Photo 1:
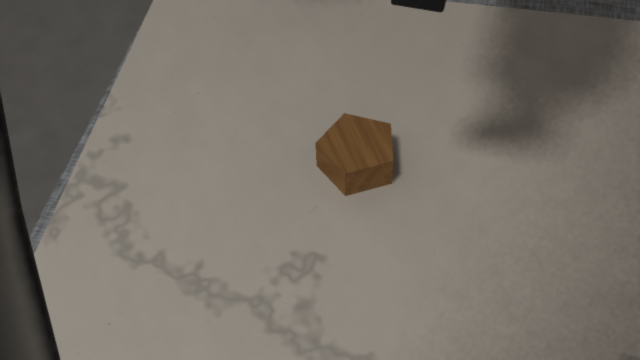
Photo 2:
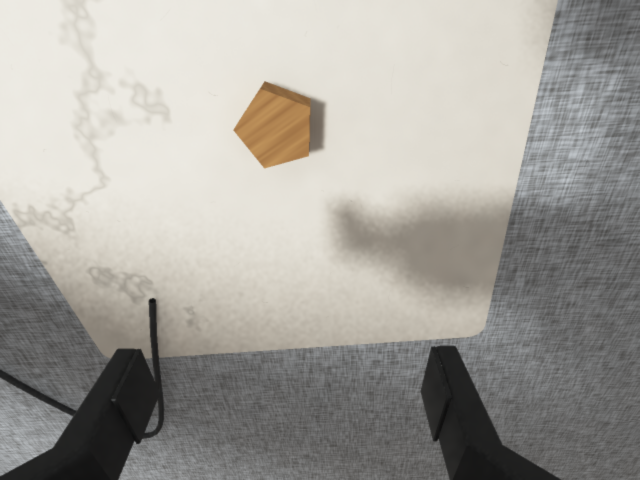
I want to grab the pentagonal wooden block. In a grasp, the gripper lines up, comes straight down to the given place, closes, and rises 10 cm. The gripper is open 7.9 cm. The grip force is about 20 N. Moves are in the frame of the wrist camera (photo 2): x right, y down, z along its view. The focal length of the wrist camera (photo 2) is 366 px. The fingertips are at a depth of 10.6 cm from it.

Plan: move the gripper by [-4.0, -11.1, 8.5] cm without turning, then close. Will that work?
No.

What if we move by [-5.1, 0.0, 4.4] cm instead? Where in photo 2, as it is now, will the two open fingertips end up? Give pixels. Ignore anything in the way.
[75, 333] and [268, 331]
